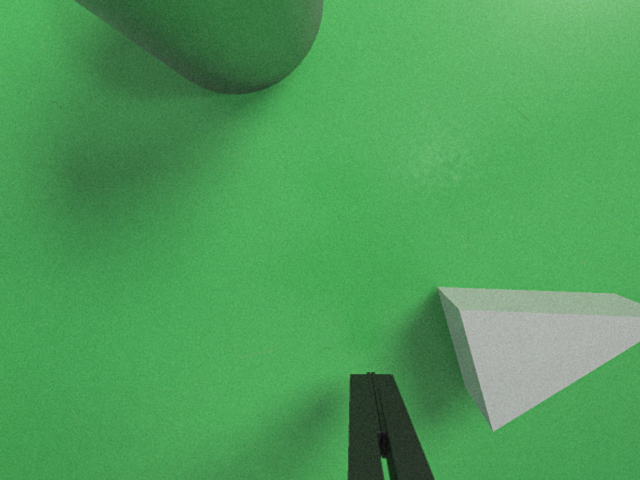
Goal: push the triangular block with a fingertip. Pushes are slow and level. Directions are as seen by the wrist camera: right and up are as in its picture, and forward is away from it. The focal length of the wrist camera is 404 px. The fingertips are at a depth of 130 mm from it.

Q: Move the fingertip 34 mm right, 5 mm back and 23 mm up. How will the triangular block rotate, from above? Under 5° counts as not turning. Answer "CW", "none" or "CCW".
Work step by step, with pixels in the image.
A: The push goes from [370, 382] to [481, 314].
In the image, it goes mostly right.
The center of mass is at [521, 337]. Projected to the push's height, it's at [525, 341].
The push's line passes above the center of mass.
Pushing right, above the center of mass, turns it clockwise.
Answer: CW

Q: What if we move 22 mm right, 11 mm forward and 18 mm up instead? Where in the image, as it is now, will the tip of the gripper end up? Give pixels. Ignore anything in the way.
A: [429, 320]

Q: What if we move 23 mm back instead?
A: [381, 413]

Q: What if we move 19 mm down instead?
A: [370, 440]
